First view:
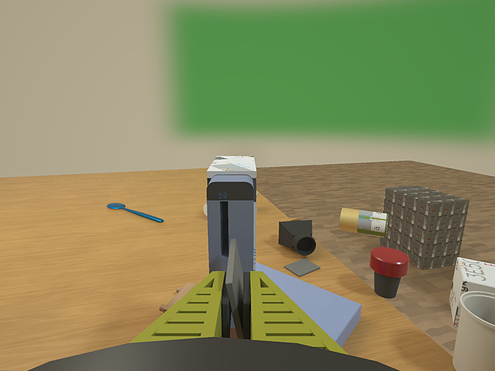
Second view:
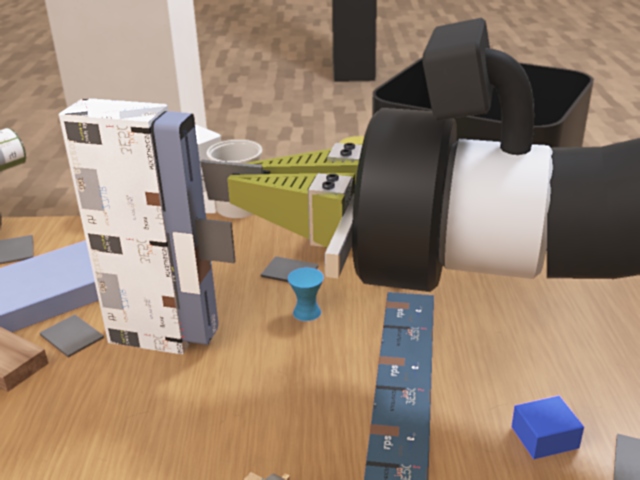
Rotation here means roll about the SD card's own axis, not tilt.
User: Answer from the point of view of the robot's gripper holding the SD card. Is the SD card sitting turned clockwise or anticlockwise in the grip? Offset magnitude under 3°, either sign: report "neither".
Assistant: anticlockwise
